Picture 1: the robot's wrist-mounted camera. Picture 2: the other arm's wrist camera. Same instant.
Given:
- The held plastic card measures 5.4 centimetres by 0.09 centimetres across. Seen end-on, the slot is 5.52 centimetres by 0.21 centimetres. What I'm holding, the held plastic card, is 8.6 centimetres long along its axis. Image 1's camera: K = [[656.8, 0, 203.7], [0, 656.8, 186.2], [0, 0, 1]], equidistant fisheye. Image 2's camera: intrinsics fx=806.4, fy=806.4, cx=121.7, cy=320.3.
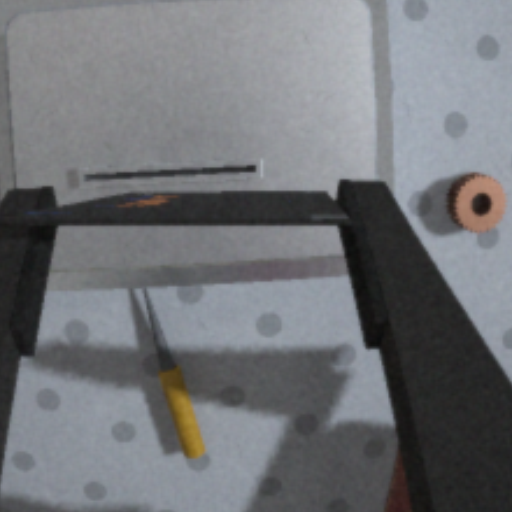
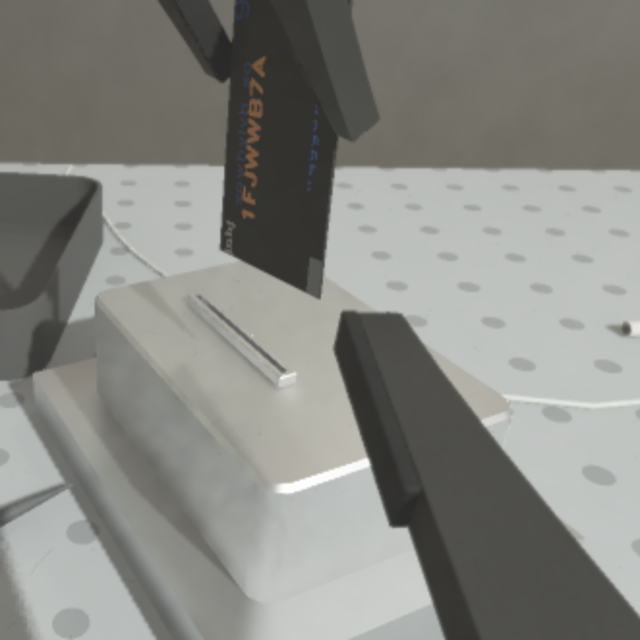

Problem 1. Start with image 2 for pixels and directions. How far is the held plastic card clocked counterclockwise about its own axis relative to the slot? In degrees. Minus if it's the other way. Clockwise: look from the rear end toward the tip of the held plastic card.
-2
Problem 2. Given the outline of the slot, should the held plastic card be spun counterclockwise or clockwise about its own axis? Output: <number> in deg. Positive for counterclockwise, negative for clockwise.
+2
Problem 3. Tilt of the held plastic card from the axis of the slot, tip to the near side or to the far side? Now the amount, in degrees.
near side, 10°
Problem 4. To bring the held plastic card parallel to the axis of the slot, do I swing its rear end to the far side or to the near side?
near side
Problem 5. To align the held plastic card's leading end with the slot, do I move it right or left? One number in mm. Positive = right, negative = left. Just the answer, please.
-7
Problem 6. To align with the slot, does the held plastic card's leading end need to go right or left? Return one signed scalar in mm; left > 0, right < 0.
+7
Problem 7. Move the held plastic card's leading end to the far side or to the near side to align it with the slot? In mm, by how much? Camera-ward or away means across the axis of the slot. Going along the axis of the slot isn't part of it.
far side, 16 mm
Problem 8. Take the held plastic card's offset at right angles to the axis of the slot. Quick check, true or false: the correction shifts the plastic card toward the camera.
False
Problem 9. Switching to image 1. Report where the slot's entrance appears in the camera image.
(169, 173)
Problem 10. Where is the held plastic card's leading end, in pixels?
(227, 192)
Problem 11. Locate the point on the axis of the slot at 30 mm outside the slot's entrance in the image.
(164, 185)
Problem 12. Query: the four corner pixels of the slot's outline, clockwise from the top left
(84, 174), (254, 165), (254, 172), (84, 181)
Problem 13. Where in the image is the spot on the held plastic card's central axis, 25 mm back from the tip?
(215, 198)
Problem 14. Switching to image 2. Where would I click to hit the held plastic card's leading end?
(265, 272)
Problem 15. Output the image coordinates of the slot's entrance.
(237, 330)
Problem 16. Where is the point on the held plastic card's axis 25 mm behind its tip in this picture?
(272, 188)
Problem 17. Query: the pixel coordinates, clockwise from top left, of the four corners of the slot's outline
(195, 295), (200, 294), (287, 370), (281, 372)
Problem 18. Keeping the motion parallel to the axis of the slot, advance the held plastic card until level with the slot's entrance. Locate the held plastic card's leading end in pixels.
(257, 357)
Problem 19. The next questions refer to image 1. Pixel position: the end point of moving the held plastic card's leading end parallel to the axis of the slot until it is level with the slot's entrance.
(222, 180)
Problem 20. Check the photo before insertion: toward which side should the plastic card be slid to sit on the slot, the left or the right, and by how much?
The left, 17 mm
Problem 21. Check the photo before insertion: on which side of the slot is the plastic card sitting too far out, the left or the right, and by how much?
The right, 17 mm
